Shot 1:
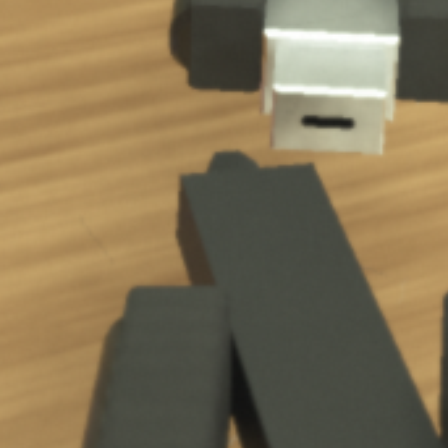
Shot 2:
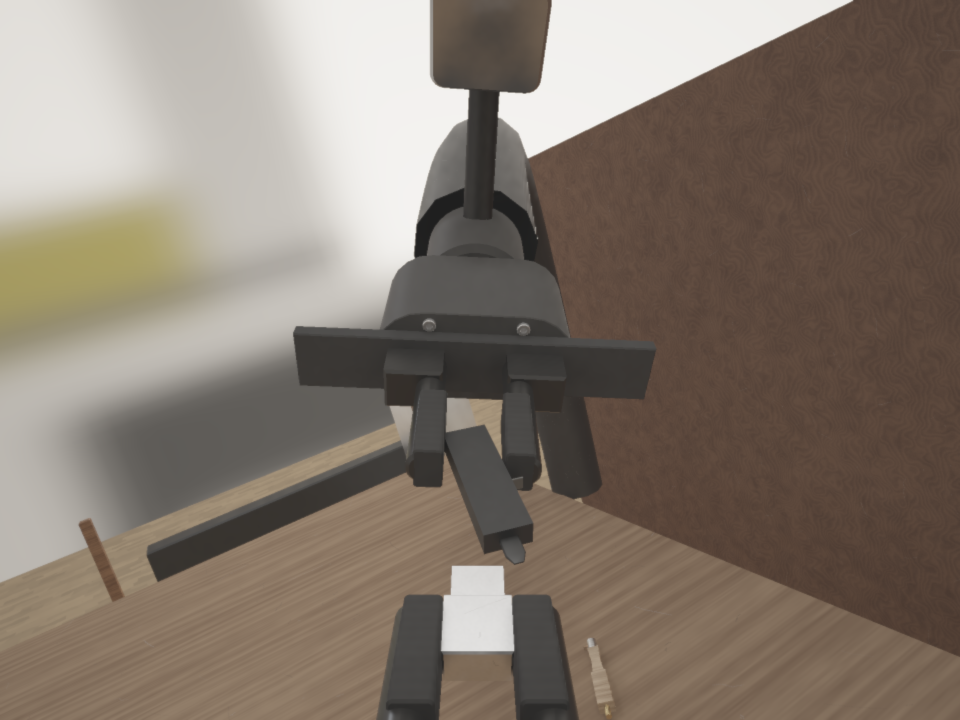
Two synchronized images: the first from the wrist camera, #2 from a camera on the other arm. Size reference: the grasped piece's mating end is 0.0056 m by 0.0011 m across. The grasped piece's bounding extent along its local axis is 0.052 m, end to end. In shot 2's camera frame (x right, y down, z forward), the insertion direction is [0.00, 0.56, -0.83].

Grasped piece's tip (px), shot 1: [227, 153]
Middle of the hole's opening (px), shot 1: [328, 122]
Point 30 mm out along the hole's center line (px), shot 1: [324, 299]
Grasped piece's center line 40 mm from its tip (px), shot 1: [329, 420]
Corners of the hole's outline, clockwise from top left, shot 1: [301, 114], [355, 117], [354, 129], [300, 126]
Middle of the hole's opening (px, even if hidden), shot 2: [477, 575]
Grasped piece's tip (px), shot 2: [519, 563]
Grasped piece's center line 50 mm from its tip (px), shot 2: [466, 441]
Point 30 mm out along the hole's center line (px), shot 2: [477, 488]
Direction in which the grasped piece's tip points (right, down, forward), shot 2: [0.28, 0.52, -0.81]
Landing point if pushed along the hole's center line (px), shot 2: [520, 578]
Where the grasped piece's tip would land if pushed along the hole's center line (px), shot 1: [230, 128]
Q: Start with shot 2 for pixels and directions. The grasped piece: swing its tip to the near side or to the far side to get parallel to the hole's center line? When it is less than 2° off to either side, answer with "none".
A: none
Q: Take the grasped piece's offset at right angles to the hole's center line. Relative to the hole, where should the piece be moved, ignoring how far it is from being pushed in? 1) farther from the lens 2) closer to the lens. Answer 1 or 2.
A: 2
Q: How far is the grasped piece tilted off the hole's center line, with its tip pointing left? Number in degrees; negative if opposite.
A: -16
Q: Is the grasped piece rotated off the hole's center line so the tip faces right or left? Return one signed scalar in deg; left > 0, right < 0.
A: -16
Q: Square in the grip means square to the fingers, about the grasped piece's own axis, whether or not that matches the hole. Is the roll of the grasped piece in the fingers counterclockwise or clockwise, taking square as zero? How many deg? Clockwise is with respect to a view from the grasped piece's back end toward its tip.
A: Clockwise, 5°
